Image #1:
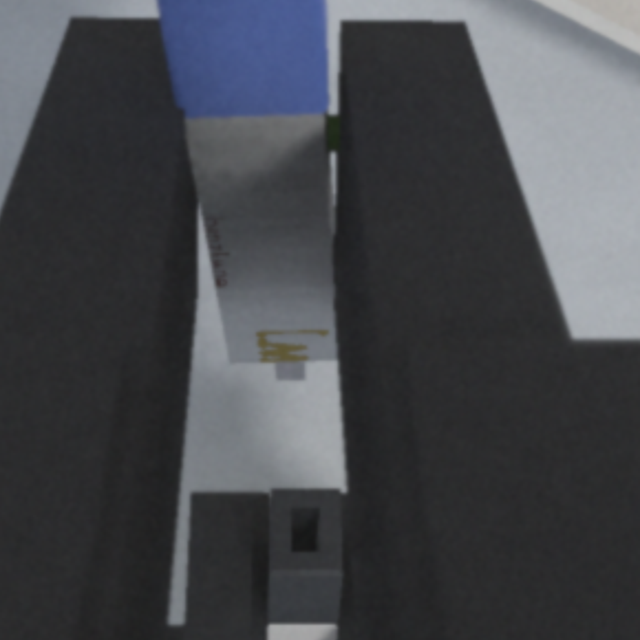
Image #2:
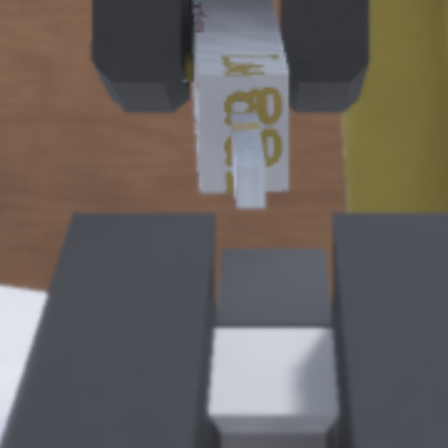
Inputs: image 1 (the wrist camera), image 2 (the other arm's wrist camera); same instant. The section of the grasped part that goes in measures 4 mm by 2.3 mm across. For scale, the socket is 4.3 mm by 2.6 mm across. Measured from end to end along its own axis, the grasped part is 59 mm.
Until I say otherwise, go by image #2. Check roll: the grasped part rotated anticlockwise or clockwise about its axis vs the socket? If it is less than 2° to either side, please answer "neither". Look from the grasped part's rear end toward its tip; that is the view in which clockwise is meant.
neither
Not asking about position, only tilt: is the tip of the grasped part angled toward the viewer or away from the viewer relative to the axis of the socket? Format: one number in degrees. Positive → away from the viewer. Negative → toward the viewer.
+4
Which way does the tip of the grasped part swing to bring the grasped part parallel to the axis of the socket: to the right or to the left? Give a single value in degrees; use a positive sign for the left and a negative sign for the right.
+4
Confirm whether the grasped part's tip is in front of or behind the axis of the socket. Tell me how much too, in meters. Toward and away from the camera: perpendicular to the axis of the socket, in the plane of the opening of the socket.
0.002 m behind
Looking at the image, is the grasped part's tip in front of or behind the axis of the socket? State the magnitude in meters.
0.002 m behind
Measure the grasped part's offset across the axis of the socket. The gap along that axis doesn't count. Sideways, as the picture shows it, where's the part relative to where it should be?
Too far left
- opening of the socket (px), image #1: (305, 529)
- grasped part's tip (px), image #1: (291, 358)
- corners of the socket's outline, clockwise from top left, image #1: (291, 506), (319, 506), (319, 552), (291, 551)
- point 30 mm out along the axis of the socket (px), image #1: (315, 366)
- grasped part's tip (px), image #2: (251, 186)
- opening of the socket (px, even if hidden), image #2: (273, 306)
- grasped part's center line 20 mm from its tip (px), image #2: (239, 97)
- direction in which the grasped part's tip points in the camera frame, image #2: [0.07, 0.39, -0.92]
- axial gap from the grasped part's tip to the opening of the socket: 0.028 m
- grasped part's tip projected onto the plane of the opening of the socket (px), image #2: (245, 331)
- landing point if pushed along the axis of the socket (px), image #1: (285, 510)
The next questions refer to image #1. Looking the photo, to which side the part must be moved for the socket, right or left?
Right
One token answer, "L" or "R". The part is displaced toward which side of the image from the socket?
L
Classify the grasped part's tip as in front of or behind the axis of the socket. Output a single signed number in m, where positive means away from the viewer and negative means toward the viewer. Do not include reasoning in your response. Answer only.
+0.002
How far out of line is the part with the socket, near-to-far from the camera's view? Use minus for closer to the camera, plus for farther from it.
+2 mm
